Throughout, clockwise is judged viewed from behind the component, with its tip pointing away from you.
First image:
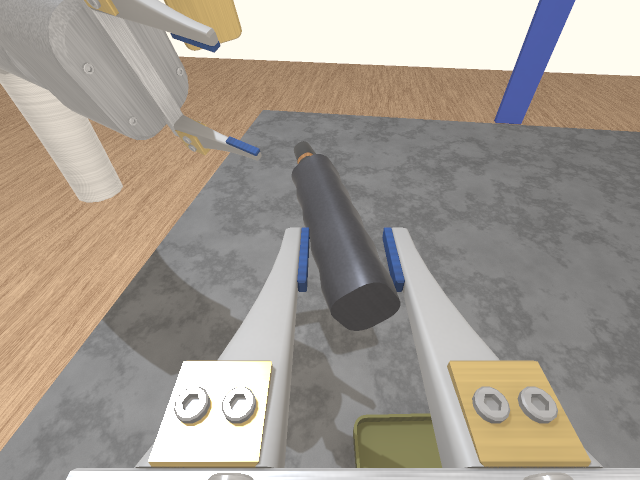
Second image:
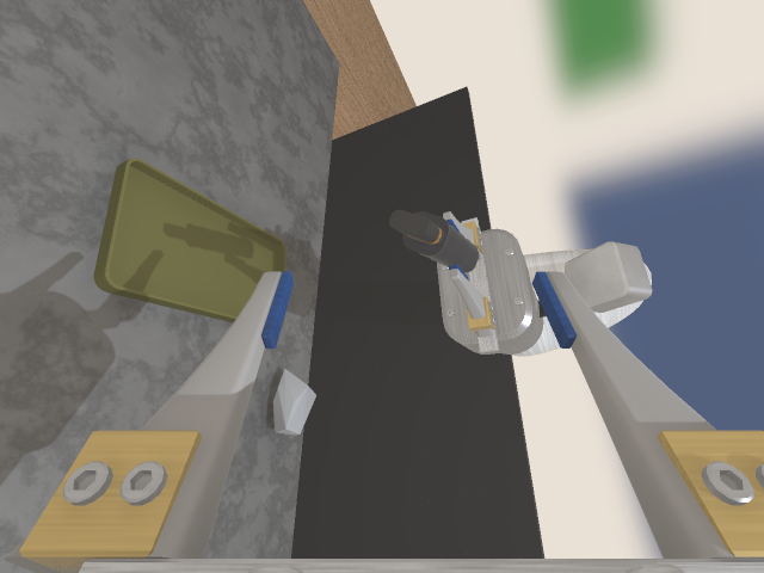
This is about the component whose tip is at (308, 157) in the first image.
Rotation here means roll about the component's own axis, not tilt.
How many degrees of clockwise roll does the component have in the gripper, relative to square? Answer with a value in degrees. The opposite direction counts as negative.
-32
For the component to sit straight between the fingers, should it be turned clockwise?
Yes
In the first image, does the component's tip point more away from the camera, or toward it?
Away
